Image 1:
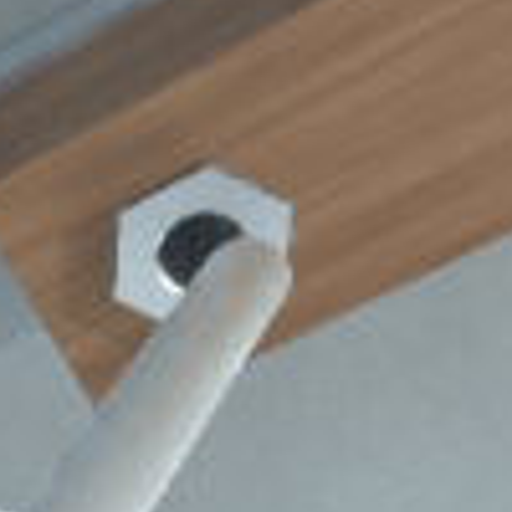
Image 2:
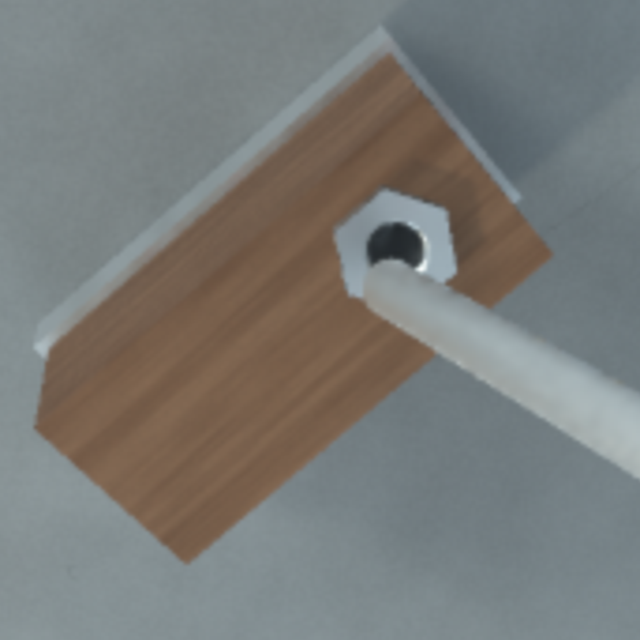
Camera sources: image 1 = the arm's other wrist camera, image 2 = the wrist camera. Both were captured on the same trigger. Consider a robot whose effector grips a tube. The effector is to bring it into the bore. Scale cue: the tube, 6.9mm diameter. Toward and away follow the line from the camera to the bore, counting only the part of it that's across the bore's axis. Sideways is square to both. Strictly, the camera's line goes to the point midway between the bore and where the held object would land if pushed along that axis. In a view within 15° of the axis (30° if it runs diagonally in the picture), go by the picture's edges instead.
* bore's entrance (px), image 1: (201, 253)
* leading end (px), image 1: (246, 276)
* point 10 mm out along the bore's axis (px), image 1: (214, 289)
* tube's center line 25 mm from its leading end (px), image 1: (182, 371)
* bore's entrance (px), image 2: (396, 252)
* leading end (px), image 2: (388, 287)
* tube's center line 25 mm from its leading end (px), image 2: (486, 344)
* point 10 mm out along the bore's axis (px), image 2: (408, 276)
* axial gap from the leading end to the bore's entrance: 9.7 mm
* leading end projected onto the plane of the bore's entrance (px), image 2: (378, 263)
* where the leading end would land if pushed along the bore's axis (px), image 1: (232, 242)
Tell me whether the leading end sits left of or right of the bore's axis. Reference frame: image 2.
left
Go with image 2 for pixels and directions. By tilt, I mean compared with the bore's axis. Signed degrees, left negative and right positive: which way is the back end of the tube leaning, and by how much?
+17°
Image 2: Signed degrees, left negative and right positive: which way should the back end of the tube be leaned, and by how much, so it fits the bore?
-17°
